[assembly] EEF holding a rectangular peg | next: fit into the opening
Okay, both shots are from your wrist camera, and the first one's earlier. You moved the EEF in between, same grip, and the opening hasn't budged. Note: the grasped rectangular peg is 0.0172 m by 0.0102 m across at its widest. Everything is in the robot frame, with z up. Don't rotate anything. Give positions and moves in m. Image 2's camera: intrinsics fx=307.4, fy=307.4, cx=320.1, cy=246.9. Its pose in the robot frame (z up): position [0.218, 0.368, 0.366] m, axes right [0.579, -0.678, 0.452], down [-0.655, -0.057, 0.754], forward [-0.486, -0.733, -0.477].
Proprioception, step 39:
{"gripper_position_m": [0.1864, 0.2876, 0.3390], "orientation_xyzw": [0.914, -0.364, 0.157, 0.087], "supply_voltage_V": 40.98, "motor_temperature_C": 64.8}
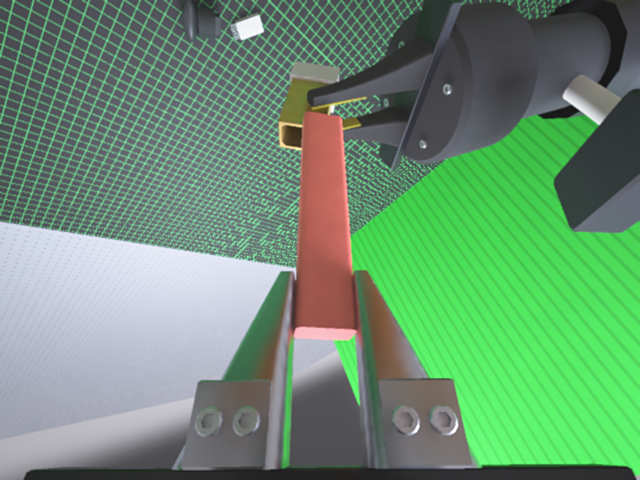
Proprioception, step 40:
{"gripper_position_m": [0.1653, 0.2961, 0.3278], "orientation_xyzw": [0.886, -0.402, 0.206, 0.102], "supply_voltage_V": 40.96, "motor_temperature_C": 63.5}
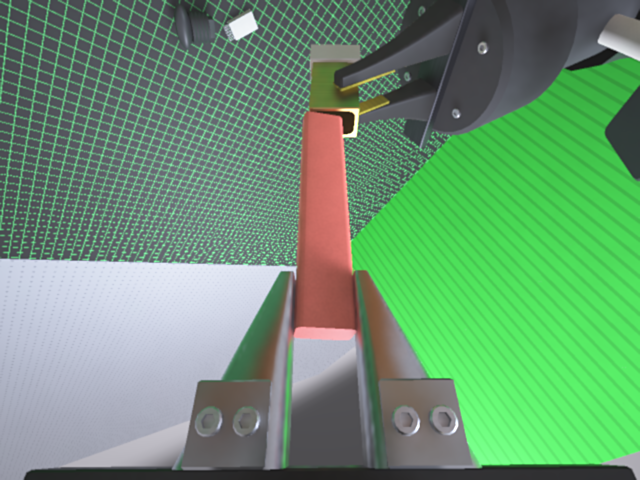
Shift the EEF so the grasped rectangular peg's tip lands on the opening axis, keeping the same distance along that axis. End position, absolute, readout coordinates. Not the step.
[0.1679, 0.2920, 0.3304]
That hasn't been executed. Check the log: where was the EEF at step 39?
[0.1864, 0.2876, 0.3390]
